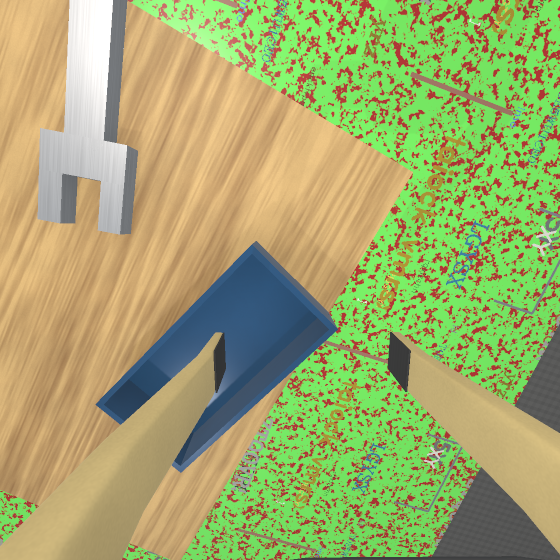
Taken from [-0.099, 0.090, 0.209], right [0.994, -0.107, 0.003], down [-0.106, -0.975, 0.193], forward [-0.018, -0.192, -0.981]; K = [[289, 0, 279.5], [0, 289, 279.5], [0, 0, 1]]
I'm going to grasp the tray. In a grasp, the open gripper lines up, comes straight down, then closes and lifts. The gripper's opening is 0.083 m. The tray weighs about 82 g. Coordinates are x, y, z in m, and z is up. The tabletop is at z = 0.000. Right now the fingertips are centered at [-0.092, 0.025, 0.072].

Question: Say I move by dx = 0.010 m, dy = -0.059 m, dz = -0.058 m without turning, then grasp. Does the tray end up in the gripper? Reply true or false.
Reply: false

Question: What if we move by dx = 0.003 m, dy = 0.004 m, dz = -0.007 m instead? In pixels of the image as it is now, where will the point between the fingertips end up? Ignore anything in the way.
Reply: [310, 336]

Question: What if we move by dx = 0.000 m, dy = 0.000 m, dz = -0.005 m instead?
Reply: [306, 346]

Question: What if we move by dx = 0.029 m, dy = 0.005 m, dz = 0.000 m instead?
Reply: [364, 334]

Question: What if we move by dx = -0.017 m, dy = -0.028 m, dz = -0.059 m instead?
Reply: [279, 353]
